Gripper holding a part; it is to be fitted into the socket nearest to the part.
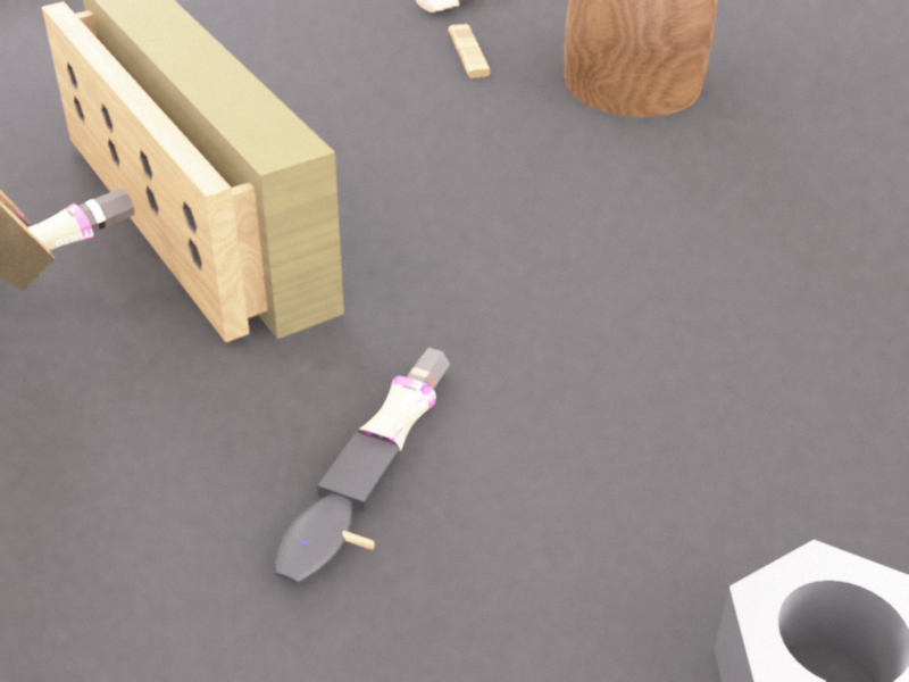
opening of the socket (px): (152, 200)
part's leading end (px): (128, 201)
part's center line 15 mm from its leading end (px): (76, 223)
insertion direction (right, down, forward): [0.84, -0.34, 0.42]
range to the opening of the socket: 34.2 cm
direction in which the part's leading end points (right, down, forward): [0.80, -0.43, 0.41]
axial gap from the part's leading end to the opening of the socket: 6.2 mm
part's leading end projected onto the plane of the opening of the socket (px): (150, 194)
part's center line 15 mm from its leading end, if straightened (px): (74, 218)
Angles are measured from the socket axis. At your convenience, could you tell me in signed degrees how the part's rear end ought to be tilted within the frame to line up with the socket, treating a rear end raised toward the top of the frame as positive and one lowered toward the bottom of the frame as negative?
+5.7°
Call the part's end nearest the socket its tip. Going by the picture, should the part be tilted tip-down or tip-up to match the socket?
tip-down
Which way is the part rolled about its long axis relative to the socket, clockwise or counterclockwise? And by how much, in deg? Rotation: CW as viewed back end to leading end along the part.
5.3° counterclockwise
